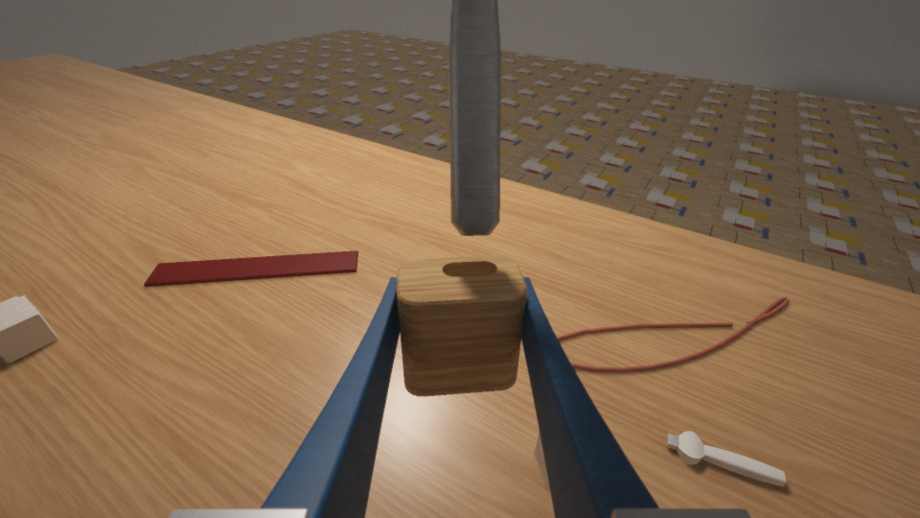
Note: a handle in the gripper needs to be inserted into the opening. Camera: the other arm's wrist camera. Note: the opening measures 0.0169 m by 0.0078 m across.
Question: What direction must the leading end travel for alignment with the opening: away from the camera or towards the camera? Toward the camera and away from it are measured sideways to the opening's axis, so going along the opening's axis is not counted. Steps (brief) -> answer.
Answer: Leading end at [475, 234], opening at [469, 268]
Gap along the axis ≈ 8.9 mm
Pushed straight in, it lands at [474, 259]
Its miss has a component of 9.0 px away from the camera
Scale that way ≈ 1.76 px/mm
Offset = 9.0 / 1.76 = 5.1 mm
Final answer: towards
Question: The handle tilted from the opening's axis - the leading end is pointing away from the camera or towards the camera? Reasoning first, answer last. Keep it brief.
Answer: If it were straight, the handle would be seen about 61° from end-on
It's seen about 83° from end-on
Its back end leans 83 - 61 = 22° away from the camera, so its leading end points towards the camera
Final answer: towards
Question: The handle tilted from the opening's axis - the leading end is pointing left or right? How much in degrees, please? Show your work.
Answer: Leading end at [475, 234]
50 mm back along its center line: [474, 58]
If it were straight, that would be at [482, 52]
The difference has a component of 7.3 px left
At about 3.83 px/mm, that's 7.3 / 3.83 = 1.9 mm
Its back end leans asin(1.9 / 50) = 2° that way, so its leading end points right
Final answer: 2 degrees right
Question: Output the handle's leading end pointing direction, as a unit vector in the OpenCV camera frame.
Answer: [0.01, 0.98, 0.18]
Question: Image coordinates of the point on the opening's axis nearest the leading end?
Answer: [470, 243]
